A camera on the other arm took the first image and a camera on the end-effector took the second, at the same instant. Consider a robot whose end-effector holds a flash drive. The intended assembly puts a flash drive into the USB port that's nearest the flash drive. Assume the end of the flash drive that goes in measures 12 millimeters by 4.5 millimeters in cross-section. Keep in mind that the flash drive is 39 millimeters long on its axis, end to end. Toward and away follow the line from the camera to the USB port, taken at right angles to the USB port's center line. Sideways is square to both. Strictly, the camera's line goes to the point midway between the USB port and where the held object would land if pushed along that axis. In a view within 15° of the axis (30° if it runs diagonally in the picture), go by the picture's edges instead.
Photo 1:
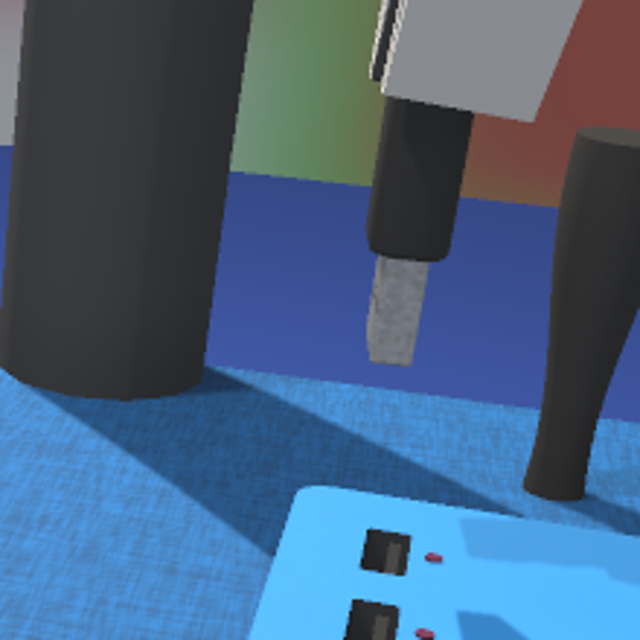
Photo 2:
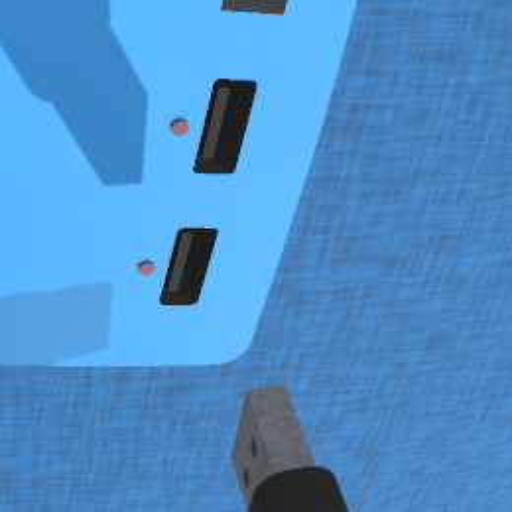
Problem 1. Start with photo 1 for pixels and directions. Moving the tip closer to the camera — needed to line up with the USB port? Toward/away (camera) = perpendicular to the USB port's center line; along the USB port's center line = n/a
Yes

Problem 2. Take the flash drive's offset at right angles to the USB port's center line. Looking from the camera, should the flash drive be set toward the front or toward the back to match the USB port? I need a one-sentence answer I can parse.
It should be set toward the front.

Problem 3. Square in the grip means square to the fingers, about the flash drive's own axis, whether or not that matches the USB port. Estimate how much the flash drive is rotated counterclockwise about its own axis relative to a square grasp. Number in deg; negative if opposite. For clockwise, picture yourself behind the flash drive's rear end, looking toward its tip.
0

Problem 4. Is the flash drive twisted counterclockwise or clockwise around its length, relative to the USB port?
Counterclockwise
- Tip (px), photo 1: (387, 349)
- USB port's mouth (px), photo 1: (386, 551)
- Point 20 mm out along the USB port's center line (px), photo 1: (415, 389)
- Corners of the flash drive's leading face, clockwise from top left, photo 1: (365, 332), (404, 336), (411, 367), (369, 363)
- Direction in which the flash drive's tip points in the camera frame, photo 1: [-0.06, 0.91, 0.42]
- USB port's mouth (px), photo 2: (188, 267)
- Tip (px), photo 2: (257, 421)
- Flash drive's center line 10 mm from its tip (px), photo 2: (280, 491)
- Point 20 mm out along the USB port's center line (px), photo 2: (226, 383)
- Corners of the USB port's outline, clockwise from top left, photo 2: (178, 227), (219, 228), (197, 304), (157, 304)
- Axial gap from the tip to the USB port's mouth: 2.31 cm
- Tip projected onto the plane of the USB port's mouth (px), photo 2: (210, 286)
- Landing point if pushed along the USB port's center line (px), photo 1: (355, 535)

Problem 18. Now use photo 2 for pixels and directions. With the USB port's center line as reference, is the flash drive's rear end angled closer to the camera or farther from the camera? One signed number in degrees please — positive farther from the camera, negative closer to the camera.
0
